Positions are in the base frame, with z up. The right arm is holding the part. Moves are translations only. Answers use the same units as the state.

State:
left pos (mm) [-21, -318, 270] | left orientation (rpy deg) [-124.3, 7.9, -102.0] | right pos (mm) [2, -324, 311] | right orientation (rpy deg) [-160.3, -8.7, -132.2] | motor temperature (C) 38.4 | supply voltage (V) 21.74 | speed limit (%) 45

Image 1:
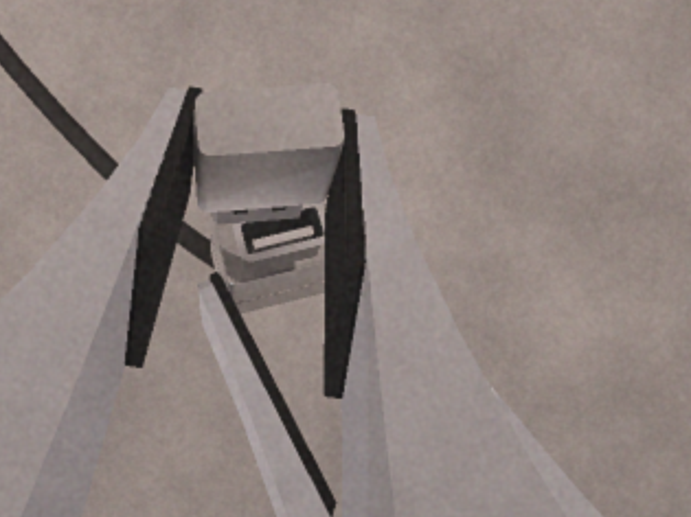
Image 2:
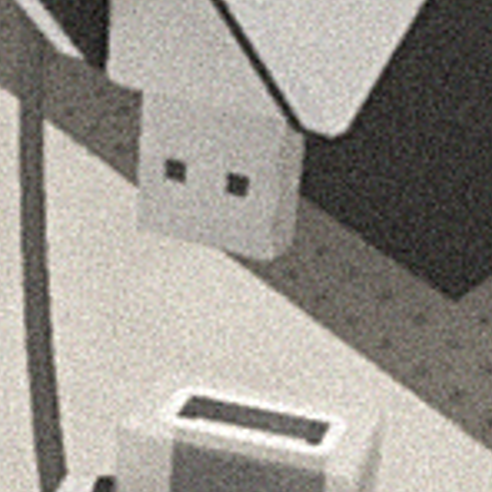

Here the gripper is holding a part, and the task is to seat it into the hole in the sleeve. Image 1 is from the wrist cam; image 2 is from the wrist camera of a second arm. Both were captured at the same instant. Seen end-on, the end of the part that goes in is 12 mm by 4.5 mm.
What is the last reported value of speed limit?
45%

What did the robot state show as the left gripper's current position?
[-21, -318, 270]
